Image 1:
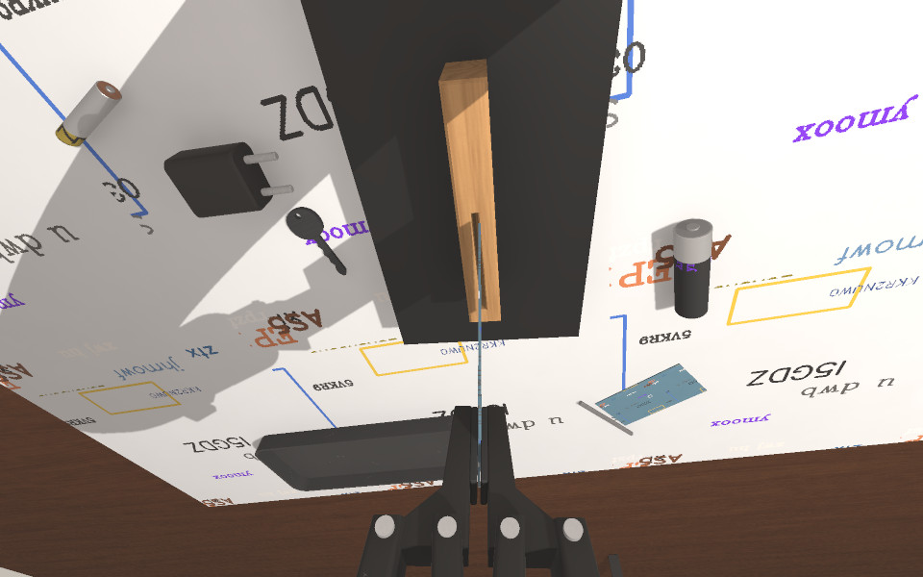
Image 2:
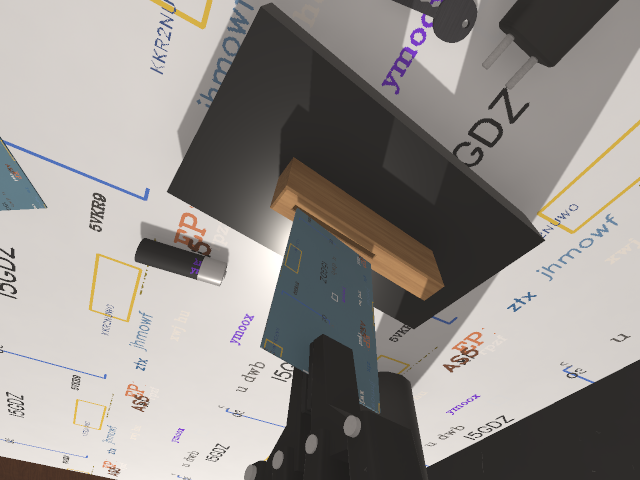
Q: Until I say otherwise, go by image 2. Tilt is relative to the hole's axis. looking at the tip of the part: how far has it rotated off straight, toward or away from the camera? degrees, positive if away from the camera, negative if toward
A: +1.6°

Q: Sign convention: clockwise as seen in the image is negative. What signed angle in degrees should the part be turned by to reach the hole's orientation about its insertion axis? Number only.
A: 4.7

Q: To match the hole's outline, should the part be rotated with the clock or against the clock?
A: against

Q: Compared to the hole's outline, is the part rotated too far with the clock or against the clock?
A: with

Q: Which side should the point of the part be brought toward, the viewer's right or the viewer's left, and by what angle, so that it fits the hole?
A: The viewer's left, 2.2°
